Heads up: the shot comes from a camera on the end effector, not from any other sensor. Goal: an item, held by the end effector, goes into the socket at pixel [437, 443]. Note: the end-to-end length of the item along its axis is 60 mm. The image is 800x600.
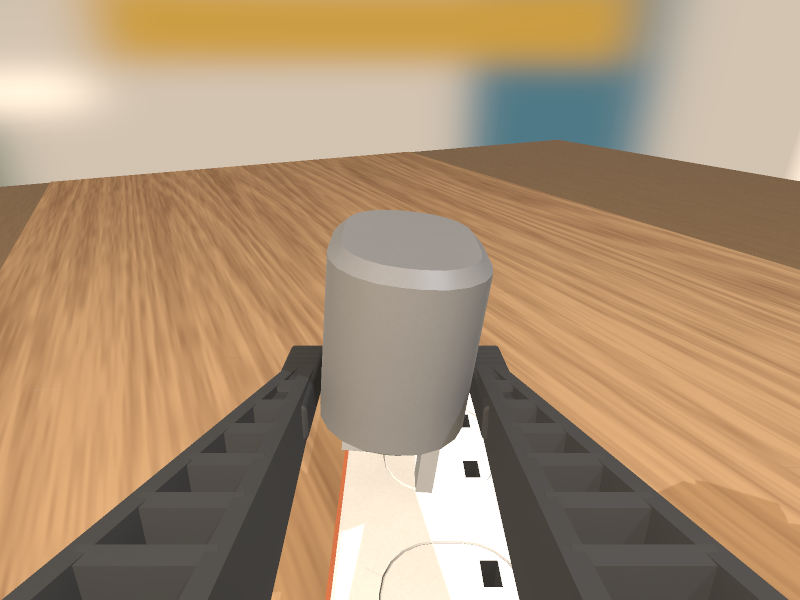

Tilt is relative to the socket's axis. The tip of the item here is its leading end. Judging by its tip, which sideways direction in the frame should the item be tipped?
Right

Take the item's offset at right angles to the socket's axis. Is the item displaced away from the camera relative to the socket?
No

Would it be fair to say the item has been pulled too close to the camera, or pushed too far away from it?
pulled

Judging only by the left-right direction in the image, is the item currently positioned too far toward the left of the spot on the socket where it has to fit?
Yes

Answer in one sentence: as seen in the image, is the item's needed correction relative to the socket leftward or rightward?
Its needed correction is rightward.

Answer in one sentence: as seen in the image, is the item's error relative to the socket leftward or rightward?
Its error is leftward.
